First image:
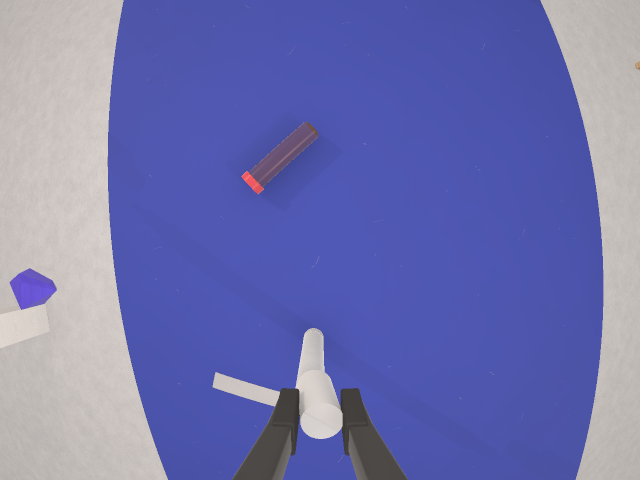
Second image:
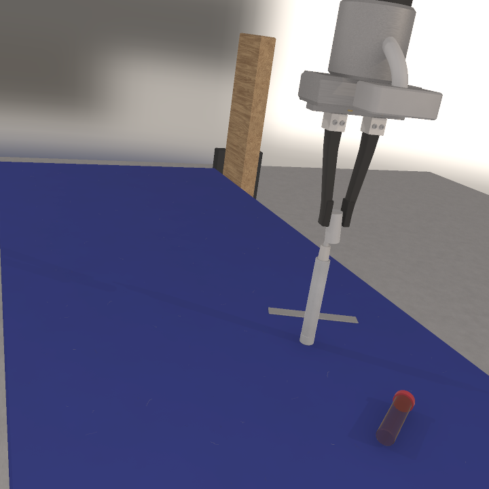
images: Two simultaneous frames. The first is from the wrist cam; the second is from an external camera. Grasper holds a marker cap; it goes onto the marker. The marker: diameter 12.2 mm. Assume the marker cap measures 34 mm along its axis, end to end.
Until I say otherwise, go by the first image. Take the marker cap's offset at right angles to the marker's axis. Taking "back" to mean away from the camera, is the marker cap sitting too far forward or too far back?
too far forward
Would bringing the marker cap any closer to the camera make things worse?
Yes
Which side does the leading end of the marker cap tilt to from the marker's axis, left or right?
Left
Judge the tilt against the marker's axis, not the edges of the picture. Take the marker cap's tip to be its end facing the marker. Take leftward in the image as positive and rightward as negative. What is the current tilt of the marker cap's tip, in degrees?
5.6°
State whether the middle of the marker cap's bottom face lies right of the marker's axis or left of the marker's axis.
Right
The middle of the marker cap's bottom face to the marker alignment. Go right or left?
Left
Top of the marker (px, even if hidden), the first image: (308, 415)
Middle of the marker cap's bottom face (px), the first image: (314, 385)
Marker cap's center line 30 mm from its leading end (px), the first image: (321, 416)
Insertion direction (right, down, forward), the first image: [0.00, 0.00, 1.00]
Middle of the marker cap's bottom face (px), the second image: (332, 241)
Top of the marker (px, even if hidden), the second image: (327, 236)
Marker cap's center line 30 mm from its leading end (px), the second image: (334, 215)
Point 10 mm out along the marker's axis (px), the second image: (329, 227)
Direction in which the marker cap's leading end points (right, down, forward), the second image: [-0.04, 0.92, 0.38]
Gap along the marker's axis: 1 mm
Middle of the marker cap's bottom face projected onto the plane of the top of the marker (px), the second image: (331, 241)
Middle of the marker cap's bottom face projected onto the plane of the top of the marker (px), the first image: (314, 384)
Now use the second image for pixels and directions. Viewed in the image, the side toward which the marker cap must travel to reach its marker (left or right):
Left
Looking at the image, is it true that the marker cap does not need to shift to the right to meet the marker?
Yes
